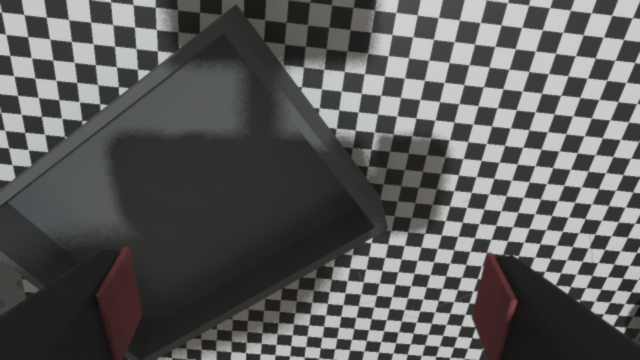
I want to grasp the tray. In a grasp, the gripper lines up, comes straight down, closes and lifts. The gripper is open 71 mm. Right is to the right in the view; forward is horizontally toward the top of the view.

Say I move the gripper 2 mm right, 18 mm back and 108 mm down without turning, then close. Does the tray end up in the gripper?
Yes.

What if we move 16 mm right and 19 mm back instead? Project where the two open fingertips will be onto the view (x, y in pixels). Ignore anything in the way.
(221, 345) and (533, 349)

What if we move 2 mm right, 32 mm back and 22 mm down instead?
(189, 317) and (443, 320)

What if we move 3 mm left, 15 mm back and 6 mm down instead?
(145, 315) and (448, 319)
